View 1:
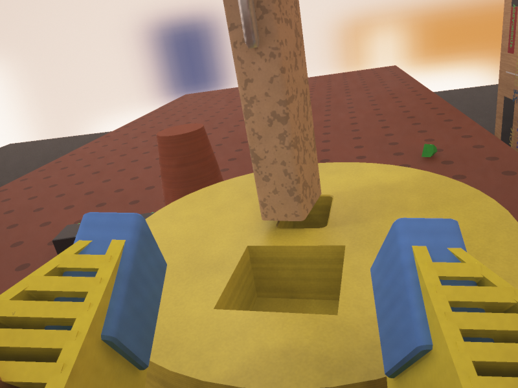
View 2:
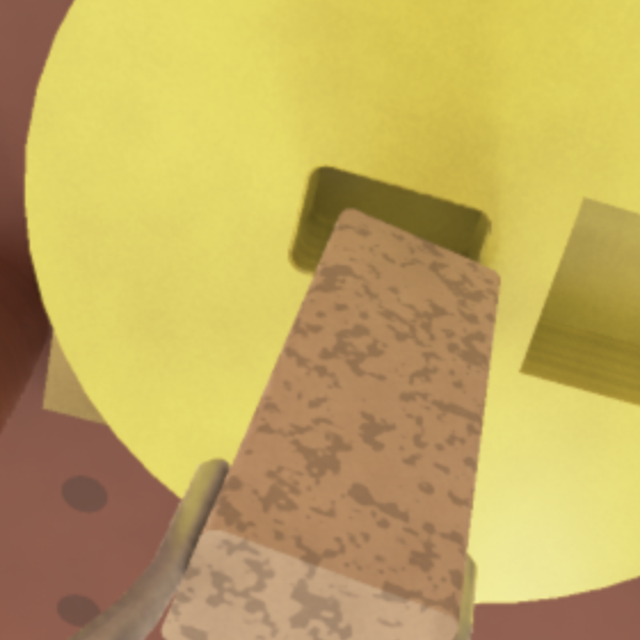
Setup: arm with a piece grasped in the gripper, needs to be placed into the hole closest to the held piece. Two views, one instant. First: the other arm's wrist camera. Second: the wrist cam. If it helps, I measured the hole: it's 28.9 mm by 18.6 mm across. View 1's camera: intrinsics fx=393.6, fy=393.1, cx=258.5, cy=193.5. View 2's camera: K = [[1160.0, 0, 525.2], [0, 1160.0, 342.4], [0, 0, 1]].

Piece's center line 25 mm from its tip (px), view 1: (283, 143)
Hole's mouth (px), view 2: (389, 241)
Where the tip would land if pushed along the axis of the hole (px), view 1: (294, 215)
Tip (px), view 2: (405, 283)

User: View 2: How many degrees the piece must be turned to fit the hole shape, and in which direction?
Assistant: 7° counterclockwise

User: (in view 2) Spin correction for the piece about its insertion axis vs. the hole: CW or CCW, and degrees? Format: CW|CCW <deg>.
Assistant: CCW 7
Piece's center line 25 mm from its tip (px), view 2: (382, 364)
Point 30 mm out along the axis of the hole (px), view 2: (365, 333)
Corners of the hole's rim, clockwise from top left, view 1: (290, 196), (333, 194), (326, 227), (275, 228)
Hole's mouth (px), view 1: (306, 210)

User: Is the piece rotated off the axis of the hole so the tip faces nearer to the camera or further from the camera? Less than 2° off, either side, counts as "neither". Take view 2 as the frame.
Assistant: neither

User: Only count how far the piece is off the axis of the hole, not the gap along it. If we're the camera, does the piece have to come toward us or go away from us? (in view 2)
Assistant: toward us

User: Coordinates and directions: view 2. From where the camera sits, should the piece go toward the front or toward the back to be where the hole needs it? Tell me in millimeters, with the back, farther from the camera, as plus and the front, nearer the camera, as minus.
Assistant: -4.4 mm
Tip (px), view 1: (292, 205)
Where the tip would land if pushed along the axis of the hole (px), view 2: (407, 271)

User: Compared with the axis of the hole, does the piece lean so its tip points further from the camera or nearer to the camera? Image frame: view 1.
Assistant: Nearer

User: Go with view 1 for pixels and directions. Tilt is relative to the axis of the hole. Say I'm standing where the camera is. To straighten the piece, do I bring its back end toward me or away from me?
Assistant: Toward

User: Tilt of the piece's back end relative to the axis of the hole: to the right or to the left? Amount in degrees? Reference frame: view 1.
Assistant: 1° left

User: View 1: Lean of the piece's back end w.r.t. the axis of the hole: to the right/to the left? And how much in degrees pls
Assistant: 1° left
